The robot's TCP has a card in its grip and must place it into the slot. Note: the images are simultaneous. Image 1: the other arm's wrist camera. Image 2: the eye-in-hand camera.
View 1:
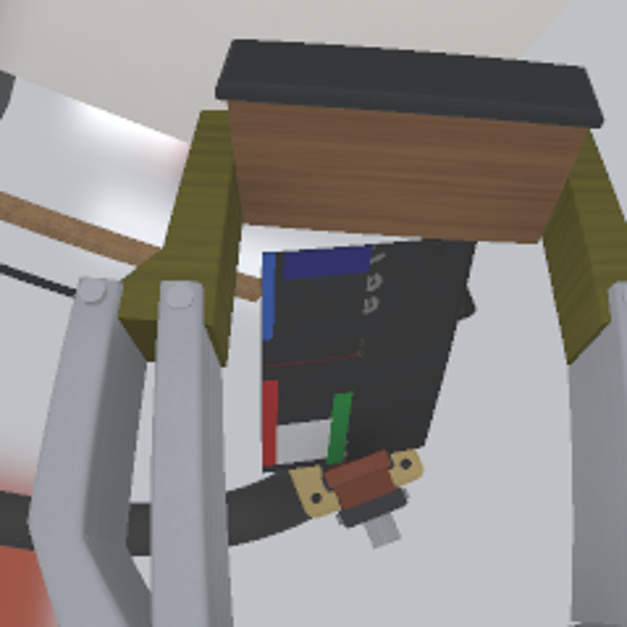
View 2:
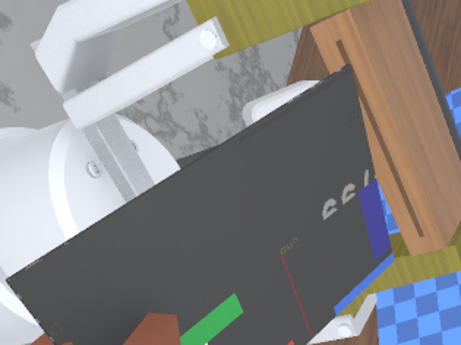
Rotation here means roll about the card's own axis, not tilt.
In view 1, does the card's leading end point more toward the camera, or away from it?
Toward

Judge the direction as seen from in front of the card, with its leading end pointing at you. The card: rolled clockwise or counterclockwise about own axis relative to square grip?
Clockwise

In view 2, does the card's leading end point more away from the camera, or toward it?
Away

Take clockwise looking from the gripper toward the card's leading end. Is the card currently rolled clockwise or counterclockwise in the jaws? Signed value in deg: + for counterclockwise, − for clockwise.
14
